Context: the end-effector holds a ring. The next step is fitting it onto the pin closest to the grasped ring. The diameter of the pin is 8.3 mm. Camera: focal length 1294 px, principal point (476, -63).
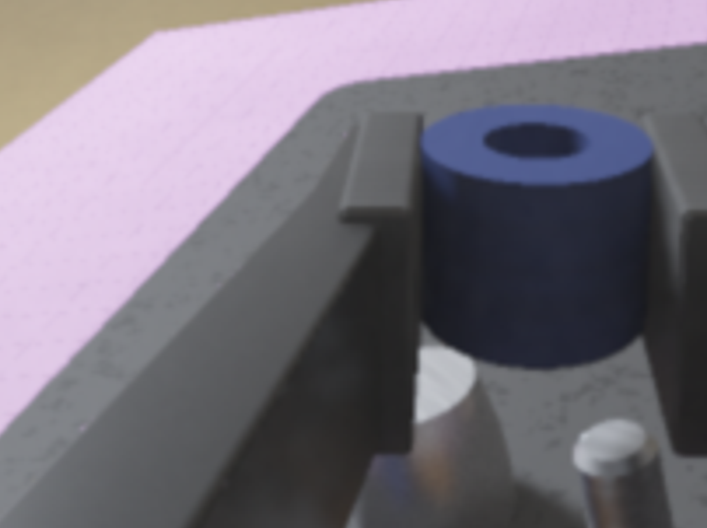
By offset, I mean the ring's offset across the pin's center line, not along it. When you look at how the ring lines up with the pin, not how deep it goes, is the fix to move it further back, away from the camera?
No
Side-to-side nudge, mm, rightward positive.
5.1 mm
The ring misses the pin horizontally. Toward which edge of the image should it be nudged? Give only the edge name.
right
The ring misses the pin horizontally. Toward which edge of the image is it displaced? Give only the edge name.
left
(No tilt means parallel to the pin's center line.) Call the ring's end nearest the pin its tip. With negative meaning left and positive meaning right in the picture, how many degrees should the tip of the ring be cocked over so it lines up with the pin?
12°
